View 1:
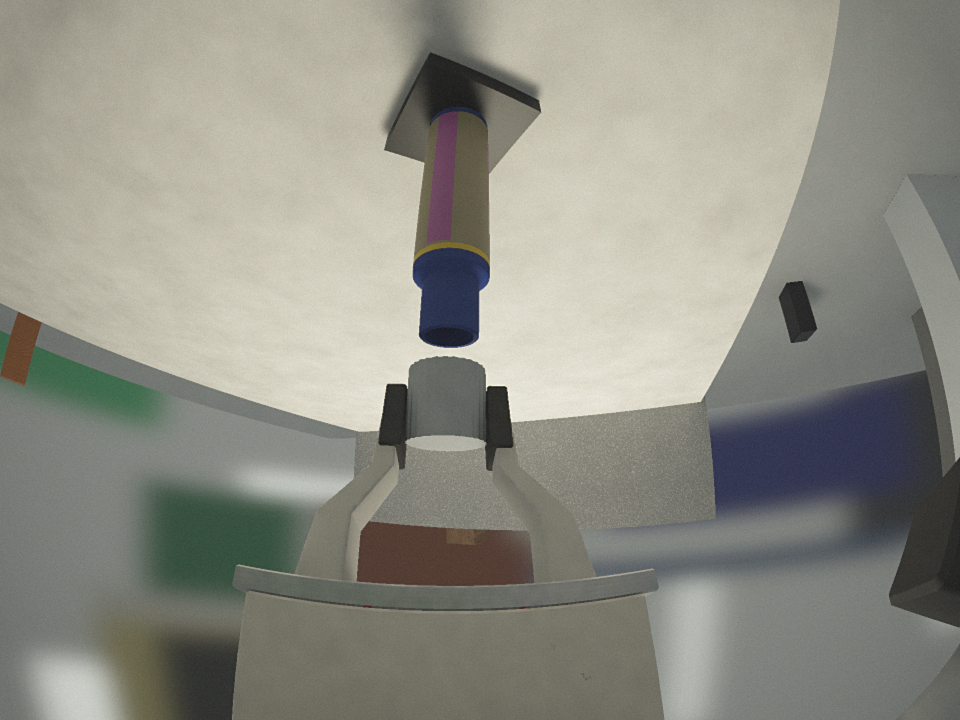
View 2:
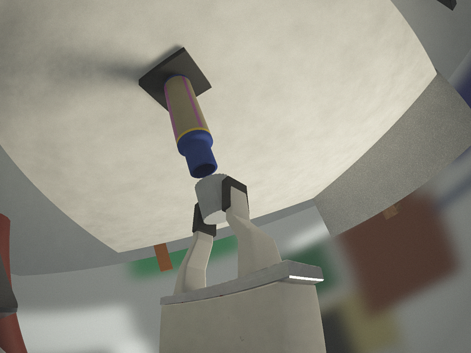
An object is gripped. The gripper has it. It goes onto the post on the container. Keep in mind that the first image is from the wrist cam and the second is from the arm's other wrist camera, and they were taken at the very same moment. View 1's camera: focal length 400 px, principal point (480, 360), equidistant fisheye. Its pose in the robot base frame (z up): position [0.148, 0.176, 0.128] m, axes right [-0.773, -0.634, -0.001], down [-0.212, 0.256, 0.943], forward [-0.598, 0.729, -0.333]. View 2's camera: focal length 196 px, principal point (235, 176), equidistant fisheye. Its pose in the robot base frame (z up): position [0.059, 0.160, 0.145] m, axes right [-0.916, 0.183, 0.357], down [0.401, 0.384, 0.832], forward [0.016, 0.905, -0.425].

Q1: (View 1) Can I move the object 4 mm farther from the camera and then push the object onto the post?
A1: Not yet. That move goes the wrong way. Swing the object's rear end 4° farther from the camera, pivoting on its leading end. Move the object 4 mm closer to the camera. Then slide it straight on.
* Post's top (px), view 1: (448, 337)
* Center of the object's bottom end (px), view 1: (447, 371)
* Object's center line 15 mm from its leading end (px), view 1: (446, 415)
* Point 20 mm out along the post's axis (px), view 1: (447, 396)
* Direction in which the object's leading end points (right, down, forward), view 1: [-0.01, -0.92, 0.40]
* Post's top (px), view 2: (204, 170)
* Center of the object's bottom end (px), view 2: (212, 184)
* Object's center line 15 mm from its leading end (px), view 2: (218, 203)
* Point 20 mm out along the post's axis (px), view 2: (213, 196)
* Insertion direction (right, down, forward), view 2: [-0.36, -0.83, 0.43]
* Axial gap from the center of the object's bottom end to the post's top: 10 mm
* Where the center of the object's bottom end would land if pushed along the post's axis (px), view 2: (208, 171)
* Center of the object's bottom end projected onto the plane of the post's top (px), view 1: (448, 341)
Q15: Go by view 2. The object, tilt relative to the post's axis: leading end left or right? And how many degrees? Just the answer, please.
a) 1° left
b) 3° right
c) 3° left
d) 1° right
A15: b
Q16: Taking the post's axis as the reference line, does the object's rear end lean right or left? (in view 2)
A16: Left
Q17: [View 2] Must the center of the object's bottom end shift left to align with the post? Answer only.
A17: Yes
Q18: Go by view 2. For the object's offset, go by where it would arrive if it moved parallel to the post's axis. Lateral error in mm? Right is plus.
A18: 2 mm
